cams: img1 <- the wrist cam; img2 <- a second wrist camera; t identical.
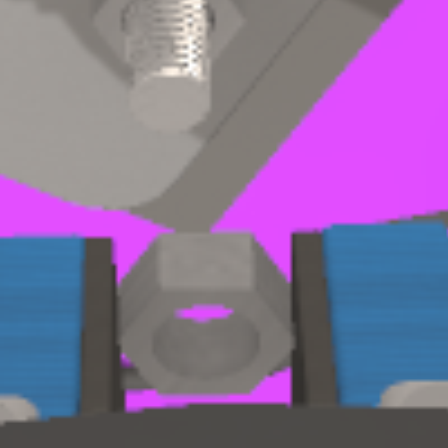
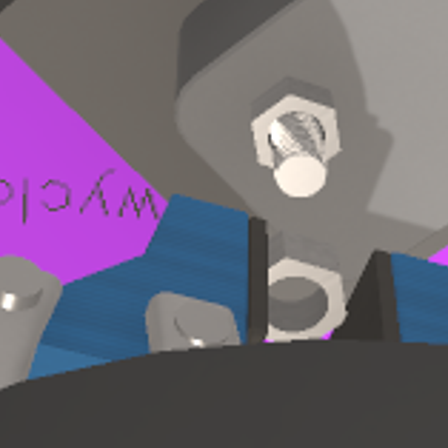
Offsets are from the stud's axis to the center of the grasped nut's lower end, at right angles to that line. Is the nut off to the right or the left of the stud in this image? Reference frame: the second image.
The left
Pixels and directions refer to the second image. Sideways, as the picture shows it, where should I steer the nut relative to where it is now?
Further right
